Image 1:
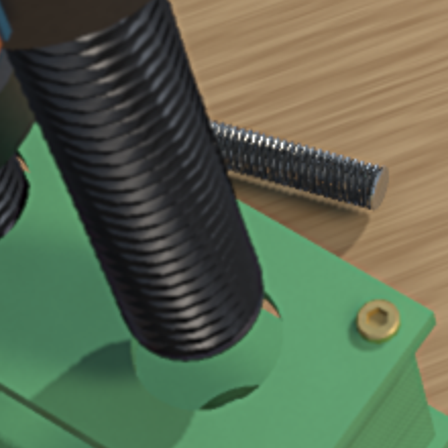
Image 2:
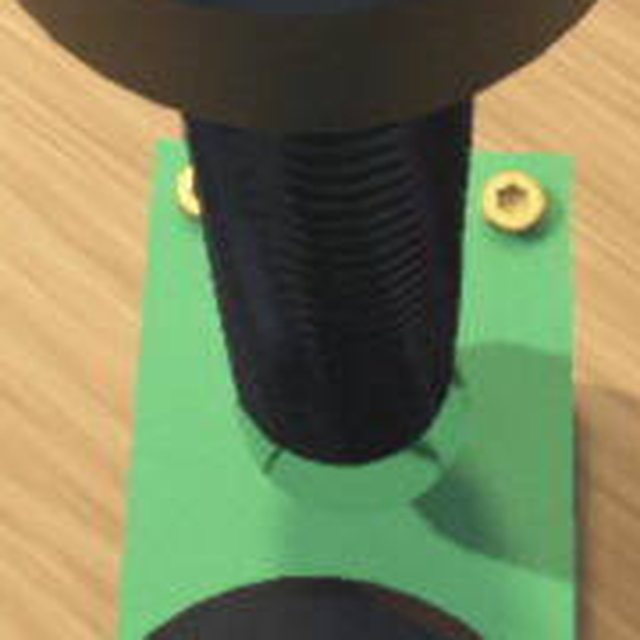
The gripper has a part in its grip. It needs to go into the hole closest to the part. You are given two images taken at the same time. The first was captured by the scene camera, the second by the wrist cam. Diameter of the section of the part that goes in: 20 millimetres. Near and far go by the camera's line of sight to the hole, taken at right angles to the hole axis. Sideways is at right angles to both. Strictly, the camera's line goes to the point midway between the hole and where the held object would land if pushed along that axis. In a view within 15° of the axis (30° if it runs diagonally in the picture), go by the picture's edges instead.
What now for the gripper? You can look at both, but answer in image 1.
It's lined up and straight, so slide it straight in.
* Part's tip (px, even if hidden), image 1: [194, 299]
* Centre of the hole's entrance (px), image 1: [207, 340]
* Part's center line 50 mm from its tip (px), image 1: [124, 120]
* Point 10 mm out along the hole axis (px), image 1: [195, 309]
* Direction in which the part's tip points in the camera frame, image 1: [0.00, 0.55, 0.84]
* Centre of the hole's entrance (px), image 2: [351, 398]
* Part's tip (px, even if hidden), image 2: [343, 359]
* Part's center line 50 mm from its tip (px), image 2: [329, 145]
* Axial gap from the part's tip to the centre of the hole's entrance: 12 mm
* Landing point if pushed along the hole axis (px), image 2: [345, 399]
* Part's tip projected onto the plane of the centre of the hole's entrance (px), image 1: [208, 336]
